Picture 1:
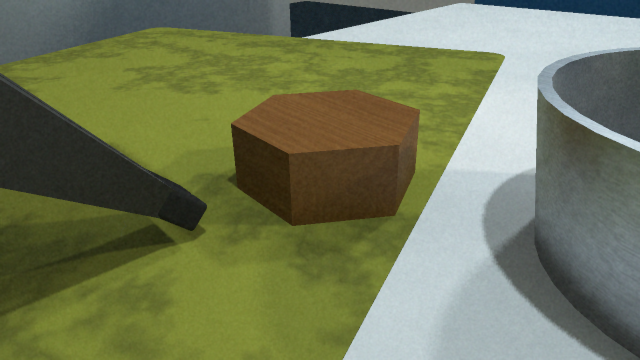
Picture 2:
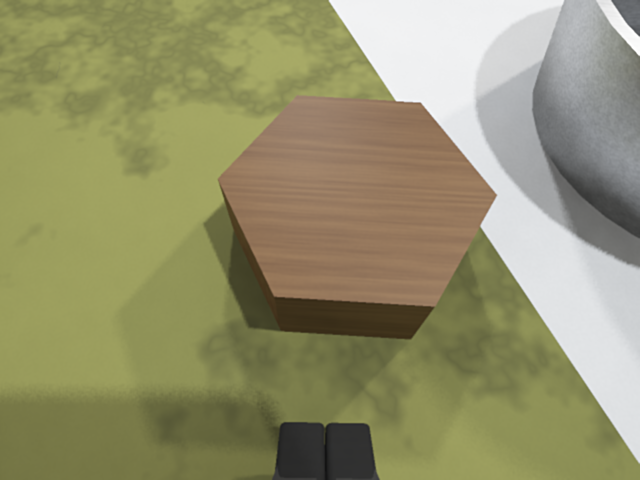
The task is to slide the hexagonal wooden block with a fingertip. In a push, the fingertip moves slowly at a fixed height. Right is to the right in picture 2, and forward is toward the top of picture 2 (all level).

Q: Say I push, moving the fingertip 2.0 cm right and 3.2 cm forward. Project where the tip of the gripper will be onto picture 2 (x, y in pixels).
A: [403, 296]

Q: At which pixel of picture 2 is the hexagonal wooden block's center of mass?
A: [352, 214]

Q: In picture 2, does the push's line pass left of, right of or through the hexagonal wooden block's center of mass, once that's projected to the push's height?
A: Right of it

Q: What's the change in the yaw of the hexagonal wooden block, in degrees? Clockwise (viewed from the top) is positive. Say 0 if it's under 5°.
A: -12
